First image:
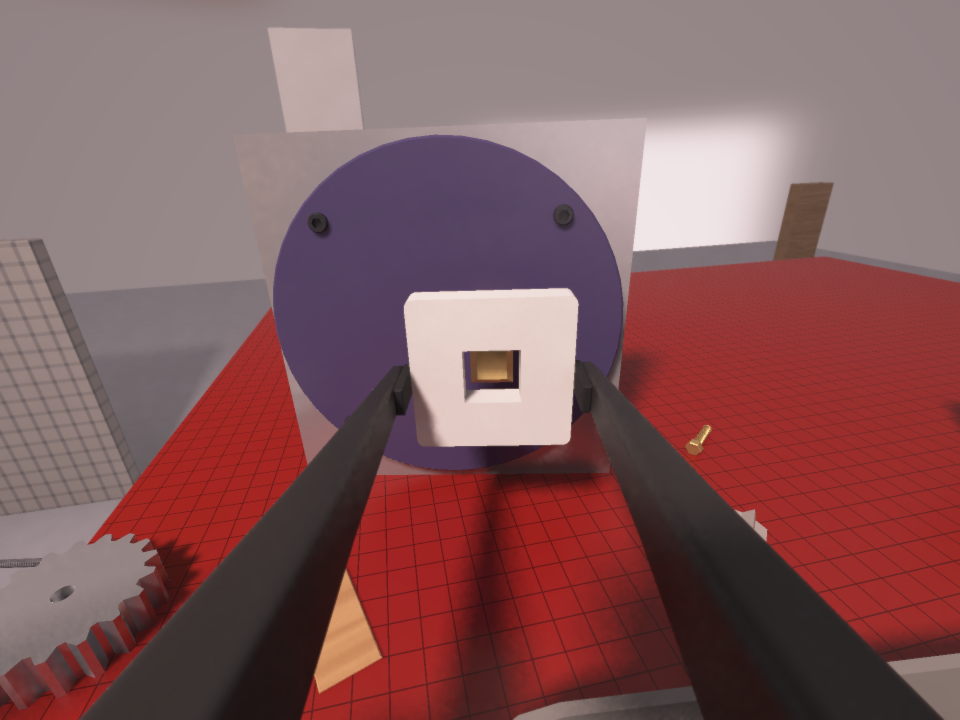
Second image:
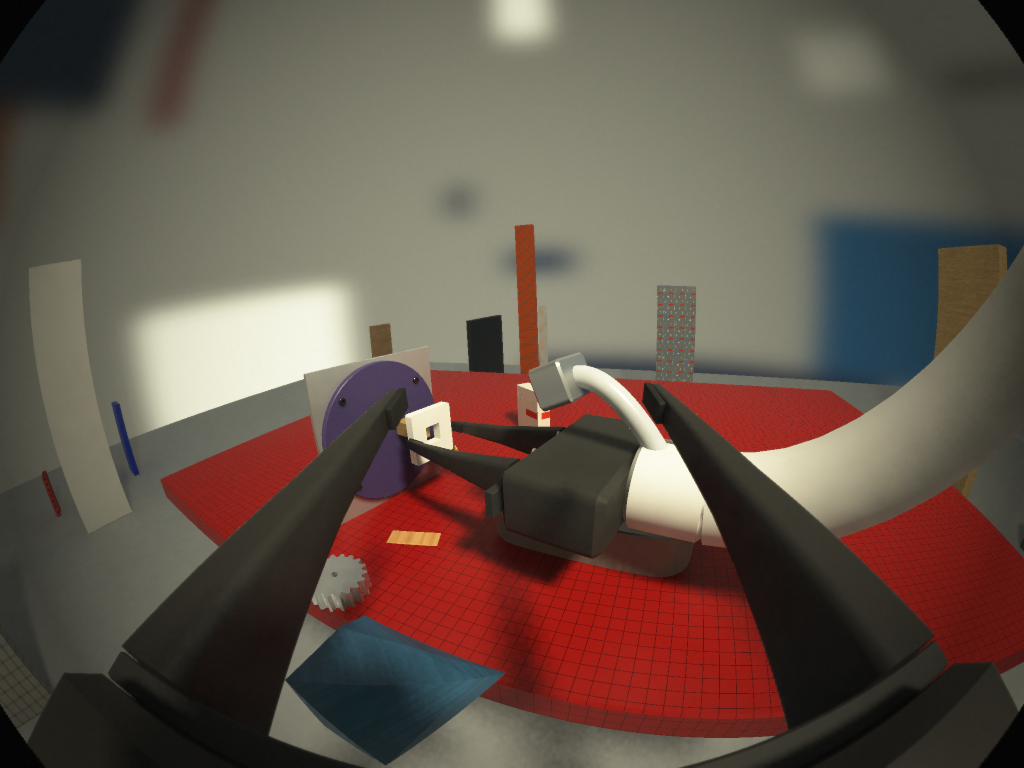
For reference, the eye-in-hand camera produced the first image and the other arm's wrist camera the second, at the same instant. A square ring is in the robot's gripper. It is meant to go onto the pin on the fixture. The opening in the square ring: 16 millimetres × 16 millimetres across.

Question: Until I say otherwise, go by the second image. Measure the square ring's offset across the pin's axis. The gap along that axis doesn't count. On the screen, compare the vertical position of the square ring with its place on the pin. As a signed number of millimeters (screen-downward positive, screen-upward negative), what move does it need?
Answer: +1 mm

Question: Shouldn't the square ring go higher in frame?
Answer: No
